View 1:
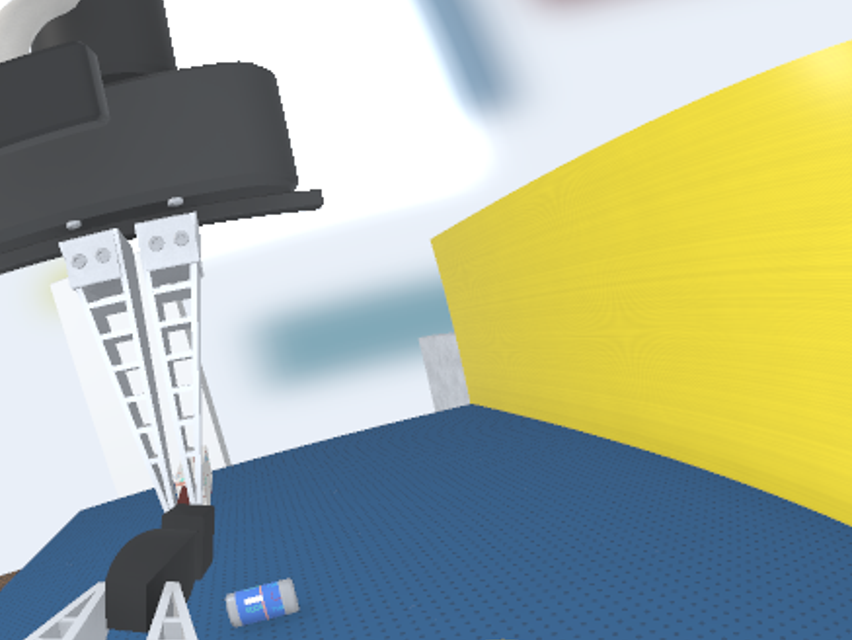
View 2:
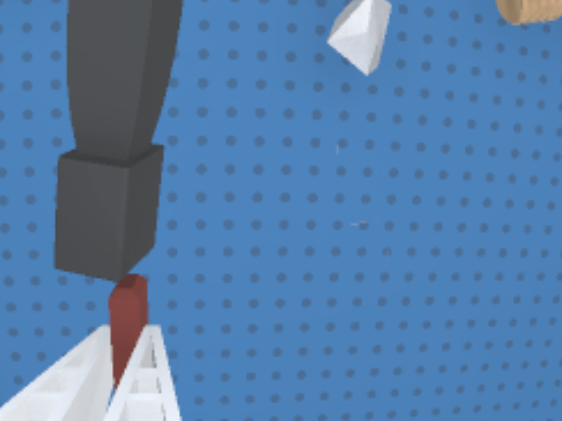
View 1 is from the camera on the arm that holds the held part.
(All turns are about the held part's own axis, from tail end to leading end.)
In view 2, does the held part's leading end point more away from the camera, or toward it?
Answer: Away
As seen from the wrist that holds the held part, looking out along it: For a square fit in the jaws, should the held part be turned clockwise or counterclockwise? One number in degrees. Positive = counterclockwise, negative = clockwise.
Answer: 3
